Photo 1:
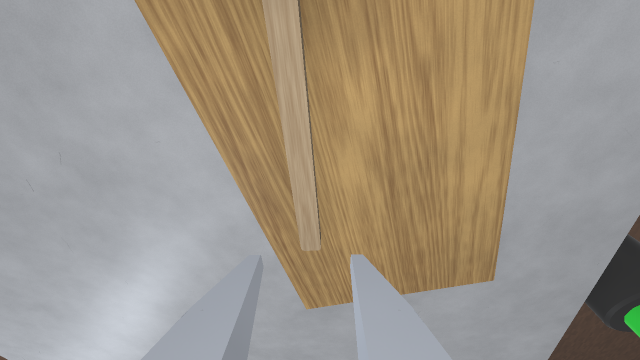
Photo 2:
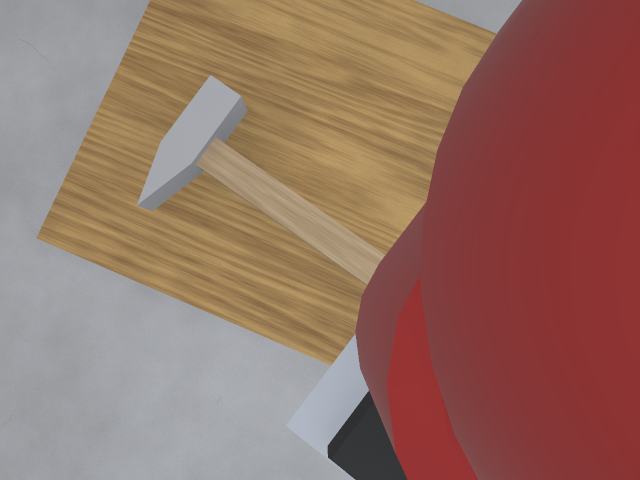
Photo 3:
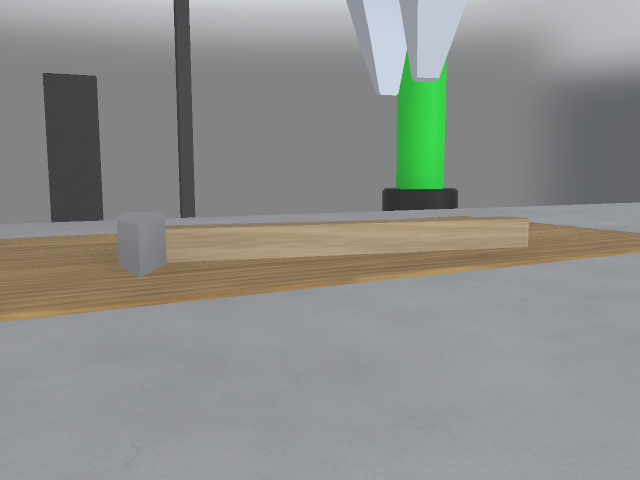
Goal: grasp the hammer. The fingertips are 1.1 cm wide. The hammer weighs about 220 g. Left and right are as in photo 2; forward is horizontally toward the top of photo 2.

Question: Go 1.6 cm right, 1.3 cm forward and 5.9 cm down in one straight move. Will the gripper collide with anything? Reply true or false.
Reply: false
